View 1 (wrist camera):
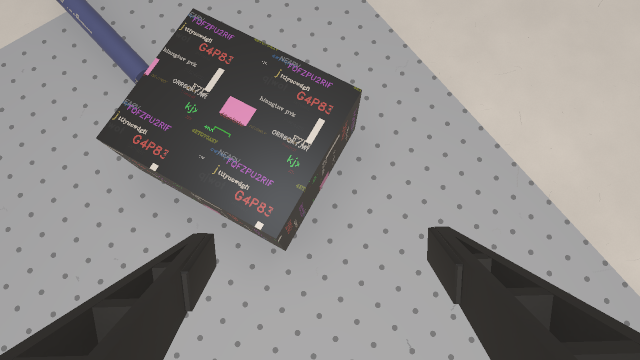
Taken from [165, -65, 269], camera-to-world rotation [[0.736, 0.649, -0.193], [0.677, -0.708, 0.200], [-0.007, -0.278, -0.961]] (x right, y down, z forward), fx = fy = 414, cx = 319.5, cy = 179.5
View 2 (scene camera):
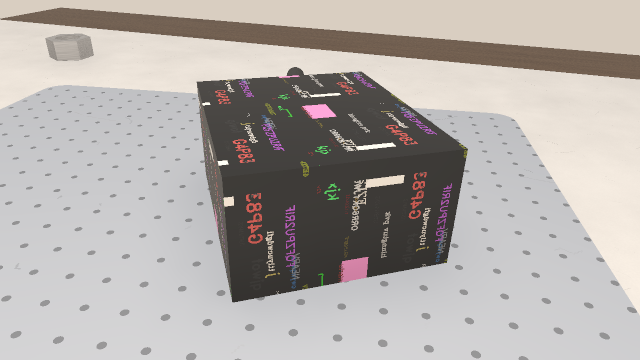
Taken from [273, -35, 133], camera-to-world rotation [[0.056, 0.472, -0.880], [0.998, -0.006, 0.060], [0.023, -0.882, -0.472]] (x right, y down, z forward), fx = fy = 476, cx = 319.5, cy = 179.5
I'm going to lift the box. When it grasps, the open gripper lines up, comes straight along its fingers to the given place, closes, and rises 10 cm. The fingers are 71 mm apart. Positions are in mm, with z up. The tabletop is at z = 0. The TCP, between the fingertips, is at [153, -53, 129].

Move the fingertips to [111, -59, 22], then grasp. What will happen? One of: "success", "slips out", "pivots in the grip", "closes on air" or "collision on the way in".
slips out
